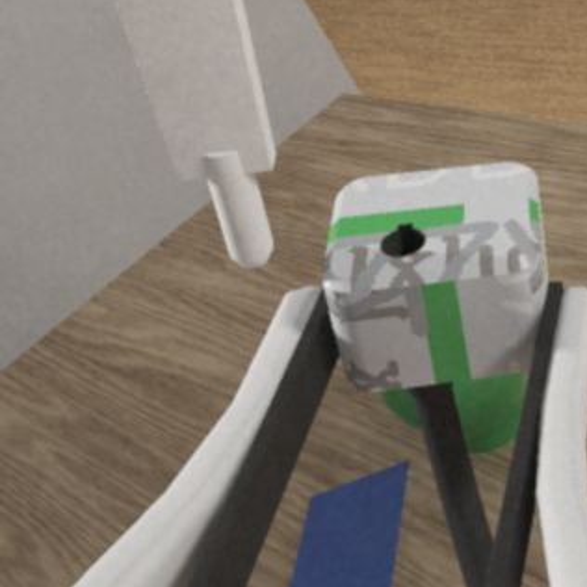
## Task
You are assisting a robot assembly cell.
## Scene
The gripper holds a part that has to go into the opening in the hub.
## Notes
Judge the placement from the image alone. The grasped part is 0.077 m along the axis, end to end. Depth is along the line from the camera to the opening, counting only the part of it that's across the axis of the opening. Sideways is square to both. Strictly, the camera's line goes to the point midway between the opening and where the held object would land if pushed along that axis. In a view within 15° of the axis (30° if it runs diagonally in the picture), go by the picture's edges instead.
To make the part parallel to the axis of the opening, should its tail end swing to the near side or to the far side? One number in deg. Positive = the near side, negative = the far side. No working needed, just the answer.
-1
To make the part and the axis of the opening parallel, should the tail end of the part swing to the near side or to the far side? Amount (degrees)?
far side, 1°
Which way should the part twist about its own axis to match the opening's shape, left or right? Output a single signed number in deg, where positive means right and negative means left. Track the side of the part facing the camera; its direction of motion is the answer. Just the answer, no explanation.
-2
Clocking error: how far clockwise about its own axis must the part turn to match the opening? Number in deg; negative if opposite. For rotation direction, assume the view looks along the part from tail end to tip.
2
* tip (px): [254, 258]
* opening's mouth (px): [403, 242]
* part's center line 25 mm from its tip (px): [199, 65]
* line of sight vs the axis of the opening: 51°
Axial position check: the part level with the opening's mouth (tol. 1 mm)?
yes
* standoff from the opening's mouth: 0.2 mm
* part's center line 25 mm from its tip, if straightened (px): [200, 62]
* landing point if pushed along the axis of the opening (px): [255, 260]
